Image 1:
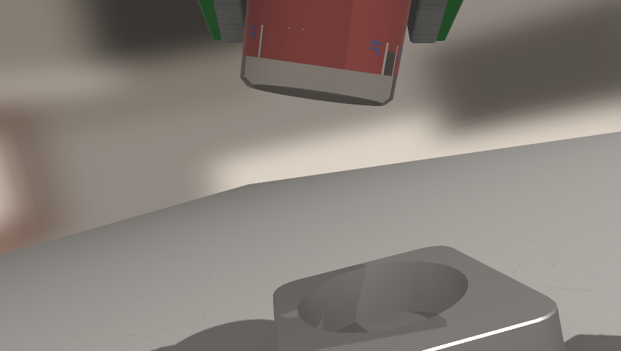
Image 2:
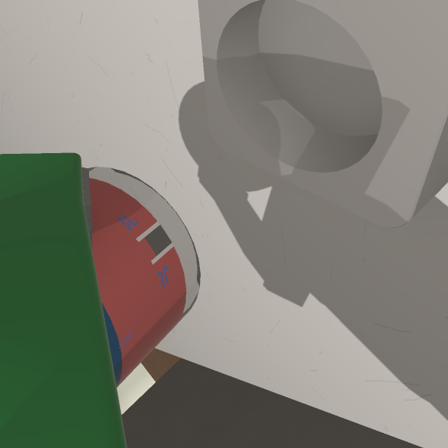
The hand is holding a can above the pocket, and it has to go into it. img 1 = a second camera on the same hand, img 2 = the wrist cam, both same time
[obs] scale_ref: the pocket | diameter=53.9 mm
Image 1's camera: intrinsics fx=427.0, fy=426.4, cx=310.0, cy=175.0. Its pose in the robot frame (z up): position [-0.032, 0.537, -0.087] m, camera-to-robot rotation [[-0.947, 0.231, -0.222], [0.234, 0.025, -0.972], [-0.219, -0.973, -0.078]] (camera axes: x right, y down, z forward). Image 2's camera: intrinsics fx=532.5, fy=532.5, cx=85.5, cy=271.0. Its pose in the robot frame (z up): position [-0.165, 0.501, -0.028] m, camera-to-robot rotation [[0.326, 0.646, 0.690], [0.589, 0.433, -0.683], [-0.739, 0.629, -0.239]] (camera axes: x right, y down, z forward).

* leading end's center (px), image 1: x=315, y=94
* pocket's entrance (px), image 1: x=379, y=291
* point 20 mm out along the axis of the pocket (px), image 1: x=366, y=230
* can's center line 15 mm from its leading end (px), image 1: x=322, y=44
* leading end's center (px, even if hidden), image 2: x=125, y=247
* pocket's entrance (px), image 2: x=290, y=93
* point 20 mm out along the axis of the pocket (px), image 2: x=242, y=133
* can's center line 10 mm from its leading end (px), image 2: x=102, y=266
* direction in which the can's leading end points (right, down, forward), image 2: [0.63, -0.50, 0.60]
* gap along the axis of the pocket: 65.1 mm
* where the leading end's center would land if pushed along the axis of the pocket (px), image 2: x=285, y=110
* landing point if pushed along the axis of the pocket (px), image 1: x=360, y=294
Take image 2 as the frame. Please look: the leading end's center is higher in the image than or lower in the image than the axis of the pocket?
lower
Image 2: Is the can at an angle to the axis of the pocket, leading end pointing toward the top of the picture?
no
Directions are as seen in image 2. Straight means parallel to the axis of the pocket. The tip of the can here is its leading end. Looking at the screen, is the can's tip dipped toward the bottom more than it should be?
Yes
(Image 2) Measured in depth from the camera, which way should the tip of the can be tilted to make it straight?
Toward the camera
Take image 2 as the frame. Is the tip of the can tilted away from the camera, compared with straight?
Yes
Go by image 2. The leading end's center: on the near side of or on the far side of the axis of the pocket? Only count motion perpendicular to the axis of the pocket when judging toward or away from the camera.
far side
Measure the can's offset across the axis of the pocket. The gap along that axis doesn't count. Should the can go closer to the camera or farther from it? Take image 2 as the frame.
Closer
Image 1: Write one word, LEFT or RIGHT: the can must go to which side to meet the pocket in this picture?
RIGHT
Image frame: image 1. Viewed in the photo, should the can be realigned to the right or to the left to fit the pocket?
Right
